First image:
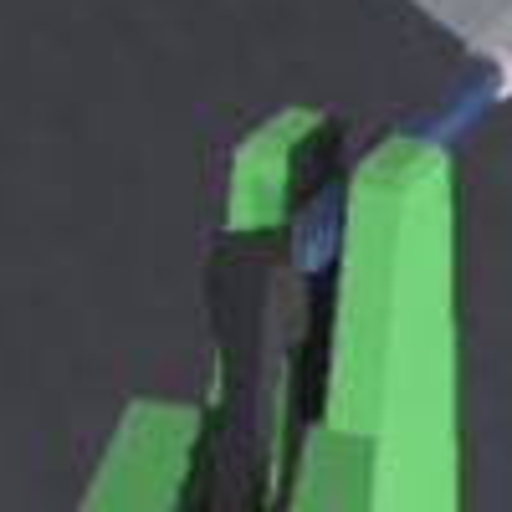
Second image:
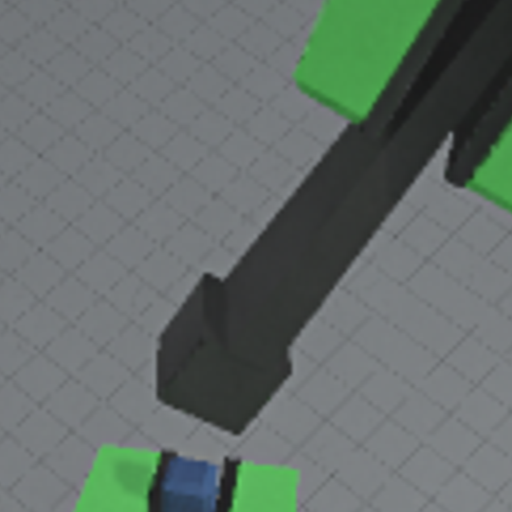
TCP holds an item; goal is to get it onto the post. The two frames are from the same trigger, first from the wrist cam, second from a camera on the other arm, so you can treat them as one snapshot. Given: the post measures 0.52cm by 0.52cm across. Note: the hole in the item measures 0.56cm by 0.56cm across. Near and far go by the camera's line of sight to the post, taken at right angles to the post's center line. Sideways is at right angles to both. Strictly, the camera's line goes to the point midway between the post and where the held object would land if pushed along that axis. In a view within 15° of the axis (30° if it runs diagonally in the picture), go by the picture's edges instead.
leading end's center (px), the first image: (257, 264)
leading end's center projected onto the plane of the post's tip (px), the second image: (196, 449)
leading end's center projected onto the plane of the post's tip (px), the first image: (294, 229)
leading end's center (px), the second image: (198, 387)
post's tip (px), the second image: (190, 470)
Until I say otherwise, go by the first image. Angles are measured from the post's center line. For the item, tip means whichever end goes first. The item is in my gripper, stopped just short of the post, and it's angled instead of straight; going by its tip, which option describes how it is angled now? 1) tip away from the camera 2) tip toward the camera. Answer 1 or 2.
1
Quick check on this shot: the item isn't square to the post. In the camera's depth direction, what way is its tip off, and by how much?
Away from the camera, 21°
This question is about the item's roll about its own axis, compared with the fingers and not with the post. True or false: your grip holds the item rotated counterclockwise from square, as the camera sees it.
True
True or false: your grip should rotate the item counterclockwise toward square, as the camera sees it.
False
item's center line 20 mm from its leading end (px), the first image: (250, 361)
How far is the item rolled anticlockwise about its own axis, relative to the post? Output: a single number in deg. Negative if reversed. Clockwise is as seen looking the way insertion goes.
13
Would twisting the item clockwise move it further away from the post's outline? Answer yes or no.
No
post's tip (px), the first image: (294, 253)
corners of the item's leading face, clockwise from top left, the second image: (156, 335), (238, 373), (240, 439), (154, 401)
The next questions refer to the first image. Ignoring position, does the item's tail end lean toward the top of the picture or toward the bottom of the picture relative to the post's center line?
down
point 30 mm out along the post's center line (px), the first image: (153, 385)
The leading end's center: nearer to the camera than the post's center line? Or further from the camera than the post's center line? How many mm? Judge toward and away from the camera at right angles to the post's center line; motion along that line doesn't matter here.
2.6 mm nearer
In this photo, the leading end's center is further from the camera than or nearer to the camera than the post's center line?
nearer
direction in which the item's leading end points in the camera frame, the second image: [-0.54, 0.56, 0.62]
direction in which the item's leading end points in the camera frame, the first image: [-0.01, -0.62, 0.78]
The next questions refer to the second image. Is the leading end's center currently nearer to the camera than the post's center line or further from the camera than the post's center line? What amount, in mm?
3.2 mm further
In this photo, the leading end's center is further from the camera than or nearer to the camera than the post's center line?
further
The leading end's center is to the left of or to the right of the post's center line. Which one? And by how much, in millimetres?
0.5 mm right
